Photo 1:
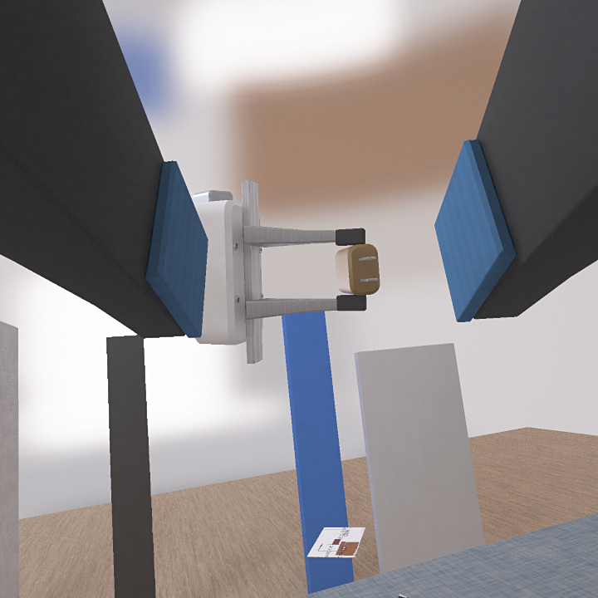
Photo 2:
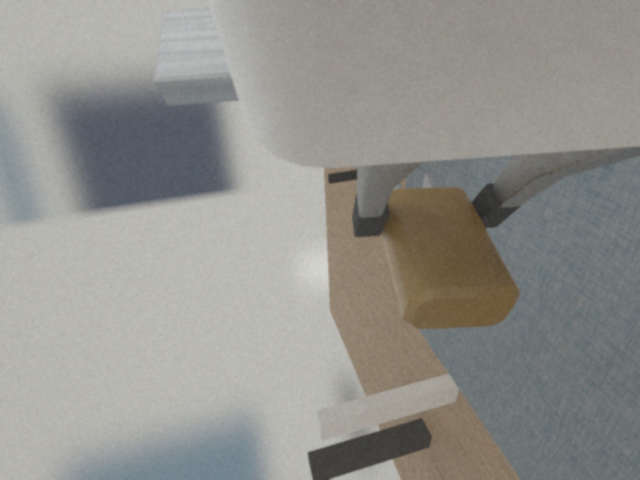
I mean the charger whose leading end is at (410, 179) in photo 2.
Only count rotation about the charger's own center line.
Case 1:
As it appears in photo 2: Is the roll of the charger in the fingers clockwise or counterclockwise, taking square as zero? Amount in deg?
Clockwise, 3.4°
